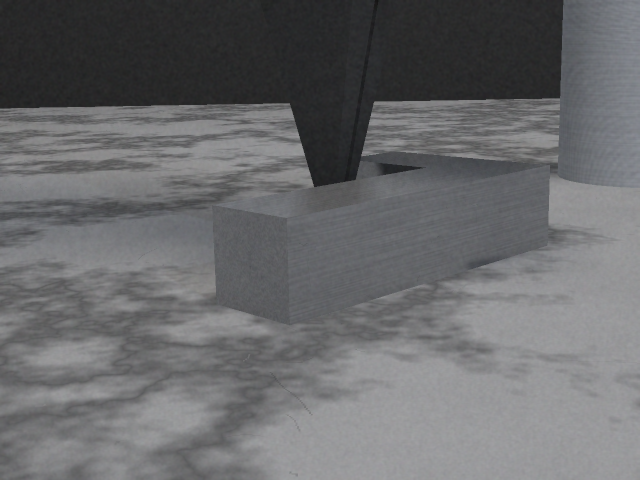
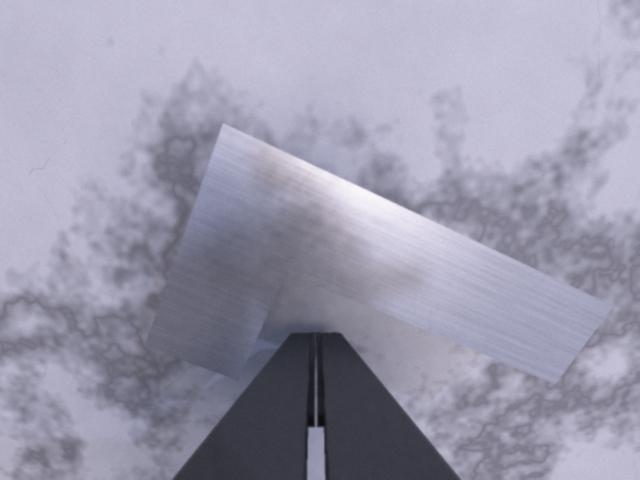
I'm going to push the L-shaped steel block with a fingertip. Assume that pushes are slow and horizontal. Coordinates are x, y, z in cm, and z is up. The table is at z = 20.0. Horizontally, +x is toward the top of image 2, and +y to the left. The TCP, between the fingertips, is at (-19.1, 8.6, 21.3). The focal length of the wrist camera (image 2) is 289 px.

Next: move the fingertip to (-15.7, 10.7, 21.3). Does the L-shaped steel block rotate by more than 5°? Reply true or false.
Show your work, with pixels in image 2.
The push goes from (315, 336) to (249, 243).
In image 2, it goes mostly up.
The center of mass is at (354, 264).
The push's line passes left of the center of mass.
Pushing up, left of the center of mass, turns it clockwise.
Answer: true

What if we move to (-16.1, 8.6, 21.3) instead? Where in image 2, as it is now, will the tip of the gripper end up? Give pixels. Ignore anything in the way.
(316, 253)
